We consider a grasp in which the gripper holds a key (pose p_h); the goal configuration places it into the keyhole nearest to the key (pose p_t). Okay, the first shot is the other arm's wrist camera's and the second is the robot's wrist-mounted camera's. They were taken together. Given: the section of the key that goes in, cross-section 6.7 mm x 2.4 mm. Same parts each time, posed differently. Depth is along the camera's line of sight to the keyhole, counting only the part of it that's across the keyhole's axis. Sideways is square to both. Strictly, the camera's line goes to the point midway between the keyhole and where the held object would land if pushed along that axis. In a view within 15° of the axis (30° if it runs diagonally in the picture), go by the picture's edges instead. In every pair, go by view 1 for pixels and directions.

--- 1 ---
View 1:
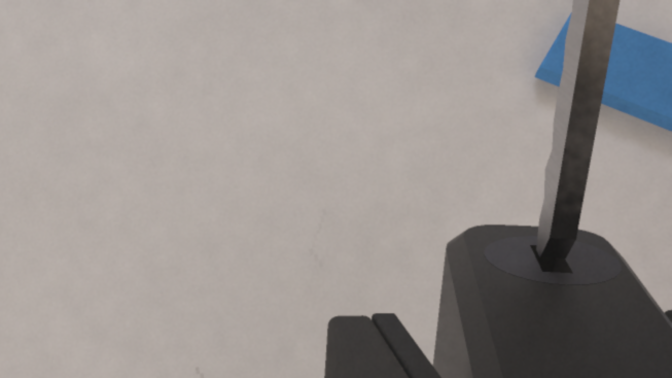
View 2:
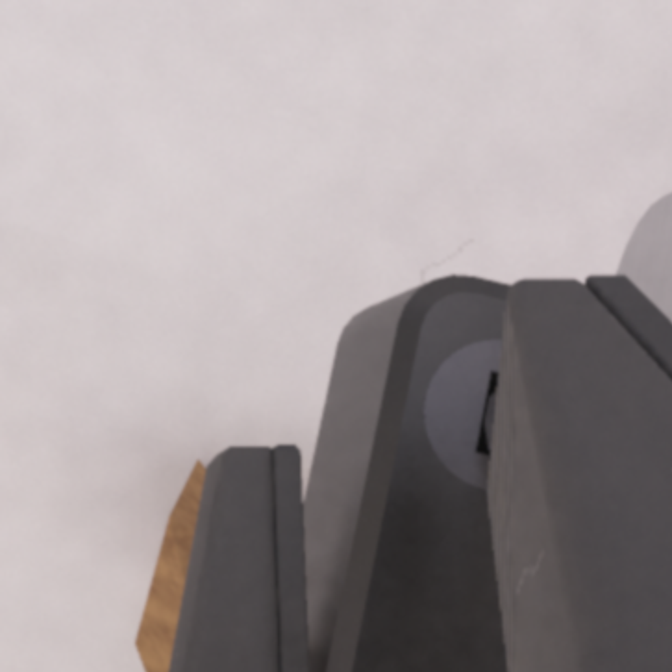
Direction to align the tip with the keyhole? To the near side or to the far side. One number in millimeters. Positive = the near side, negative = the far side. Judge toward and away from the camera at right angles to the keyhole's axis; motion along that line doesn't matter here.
0.2

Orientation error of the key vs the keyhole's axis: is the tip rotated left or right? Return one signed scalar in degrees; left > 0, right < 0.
0

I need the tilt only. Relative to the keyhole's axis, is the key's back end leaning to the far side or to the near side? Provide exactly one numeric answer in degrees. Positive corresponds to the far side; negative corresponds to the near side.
0
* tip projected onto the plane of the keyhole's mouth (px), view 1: (550, 258)

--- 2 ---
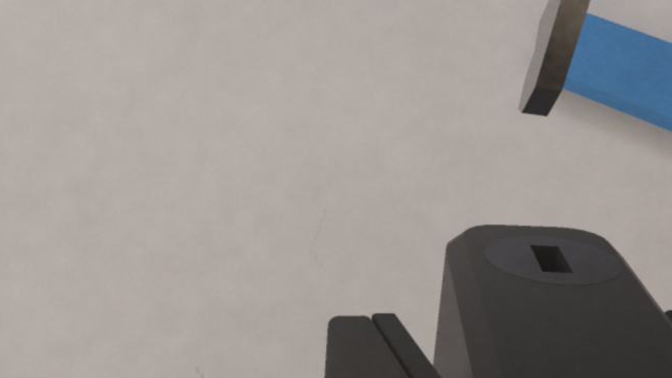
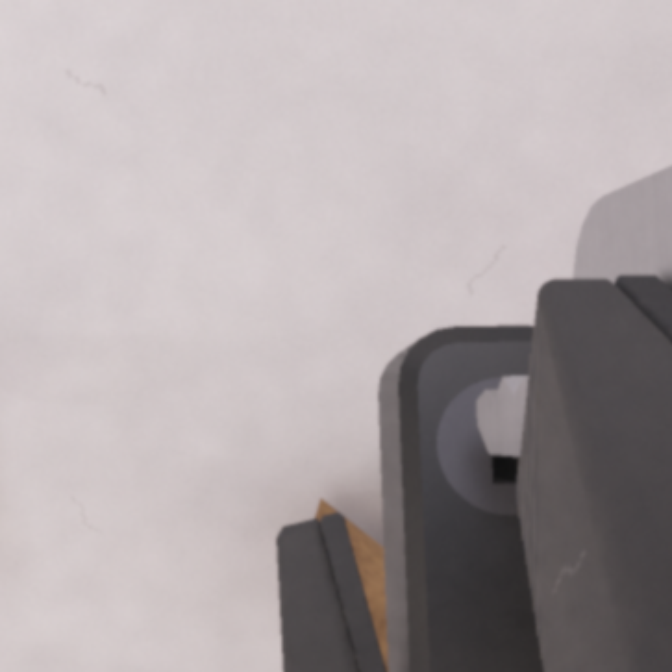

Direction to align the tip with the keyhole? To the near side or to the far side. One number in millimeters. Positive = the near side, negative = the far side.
2.2

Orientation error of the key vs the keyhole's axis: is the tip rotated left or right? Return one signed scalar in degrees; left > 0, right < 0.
8
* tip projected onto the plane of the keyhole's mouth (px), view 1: (512, 246)

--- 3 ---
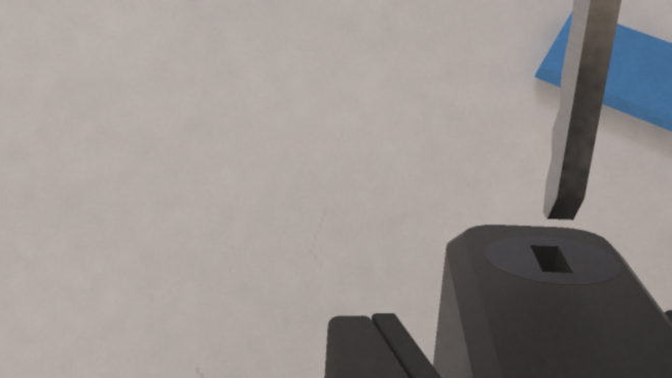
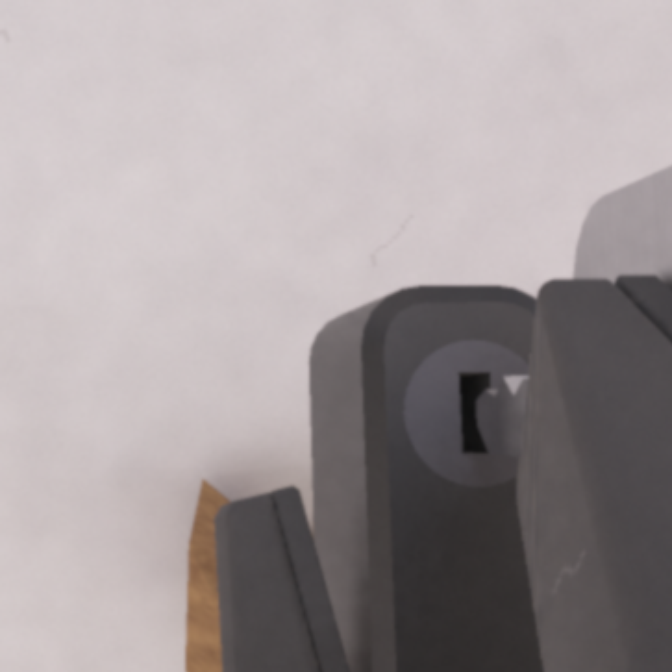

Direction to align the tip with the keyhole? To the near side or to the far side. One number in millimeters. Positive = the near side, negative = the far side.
0.0

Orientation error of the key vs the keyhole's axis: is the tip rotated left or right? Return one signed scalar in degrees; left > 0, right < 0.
0

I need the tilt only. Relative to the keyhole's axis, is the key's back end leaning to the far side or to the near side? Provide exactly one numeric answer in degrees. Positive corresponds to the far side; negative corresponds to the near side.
0
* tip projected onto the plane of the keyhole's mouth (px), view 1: (550, 259)

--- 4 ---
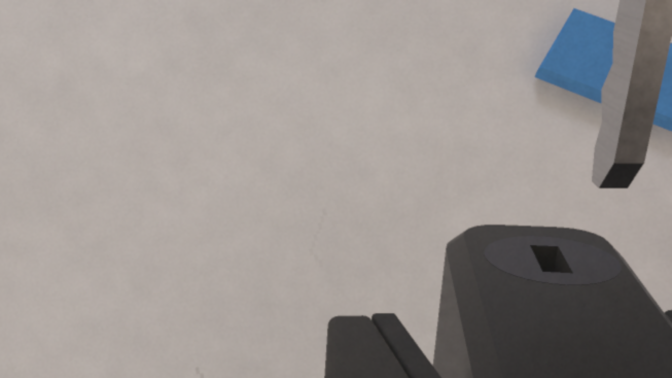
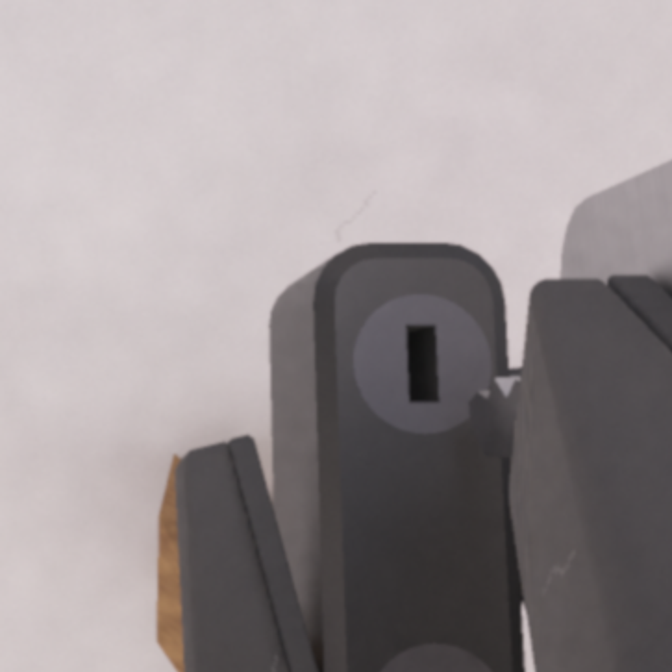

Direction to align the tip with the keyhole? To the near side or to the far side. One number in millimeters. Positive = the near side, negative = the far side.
-3.8

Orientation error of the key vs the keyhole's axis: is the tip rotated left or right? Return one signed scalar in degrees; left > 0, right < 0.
0

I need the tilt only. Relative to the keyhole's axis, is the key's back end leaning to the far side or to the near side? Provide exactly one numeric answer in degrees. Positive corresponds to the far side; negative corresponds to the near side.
0
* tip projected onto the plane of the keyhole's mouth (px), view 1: (590, 279)

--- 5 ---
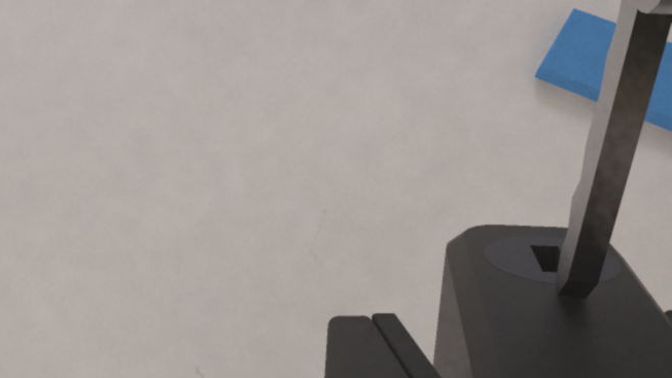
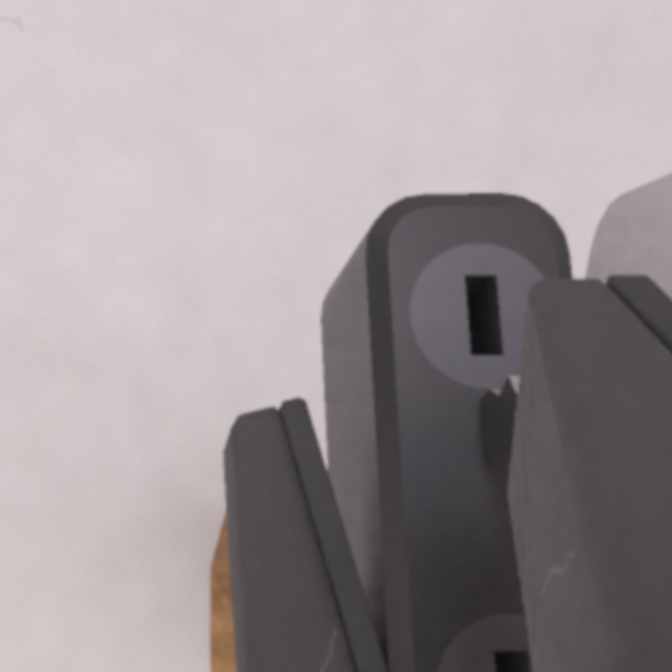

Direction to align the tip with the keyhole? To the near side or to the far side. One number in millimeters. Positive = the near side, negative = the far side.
-8.1

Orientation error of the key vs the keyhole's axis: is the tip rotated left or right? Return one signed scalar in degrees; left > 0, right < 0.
3

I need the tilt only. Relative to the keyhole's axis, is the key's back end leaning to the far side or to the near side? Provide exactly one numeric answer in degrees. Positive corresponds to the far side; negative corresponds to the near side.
-6
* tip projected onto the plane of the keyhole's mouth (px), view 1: (569, 294)
